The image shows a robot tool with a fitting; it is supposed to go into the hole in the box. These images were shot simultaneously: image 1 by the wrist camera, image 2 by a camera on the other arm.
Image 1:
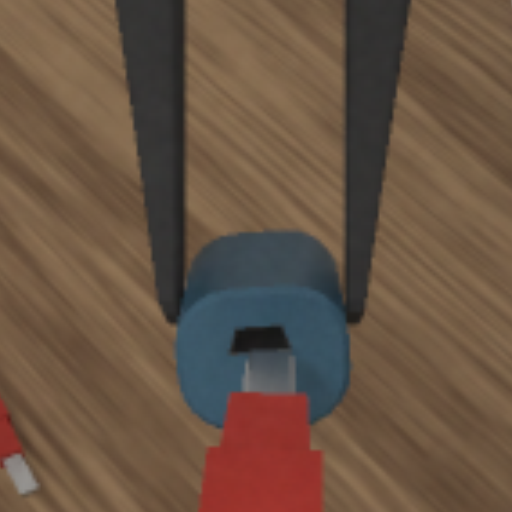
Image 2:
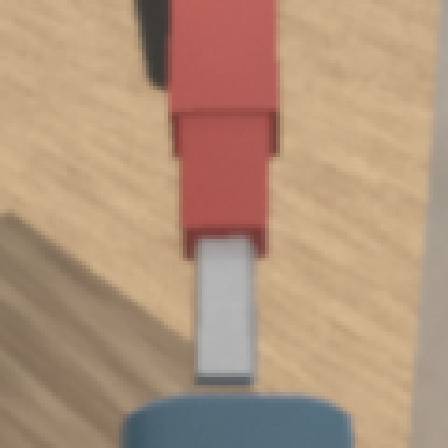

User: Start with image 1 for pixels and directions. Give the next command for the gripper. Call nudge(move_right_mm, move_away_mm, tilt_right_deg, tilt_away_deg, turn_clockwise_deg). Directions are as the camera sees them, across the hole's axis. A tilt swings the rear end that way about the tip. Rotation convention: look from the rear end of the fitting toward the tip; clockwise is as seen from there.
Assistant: nudge(-1.5, -1.0, 2, -6, -6)
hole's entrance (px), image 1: (259, 340)
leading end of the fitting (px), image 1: (271, 357)
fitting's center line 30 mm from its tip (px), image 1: (264, 478)
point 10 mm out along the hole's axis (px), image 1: (259, 366)
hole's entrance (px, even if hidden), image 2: (240, 414)
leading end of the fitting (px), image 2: (224, 379)
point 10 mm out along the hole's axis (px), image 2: (237, 320)
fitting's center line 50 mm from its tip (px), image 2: (225, 11)
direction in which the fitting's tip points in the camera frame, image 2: [0.00, 0.87, -0.49]
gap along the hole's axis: 0.0040 m
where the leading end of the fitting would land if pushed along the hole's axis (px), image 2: (225, 418)
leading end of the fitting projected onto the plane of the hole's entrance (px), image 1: (271, 347)

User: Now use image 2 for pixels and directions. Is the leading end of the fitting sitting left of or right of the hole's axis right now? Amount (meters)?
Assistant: left, 0.0015 m

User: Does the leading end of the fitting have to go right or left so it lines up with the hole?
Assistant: right
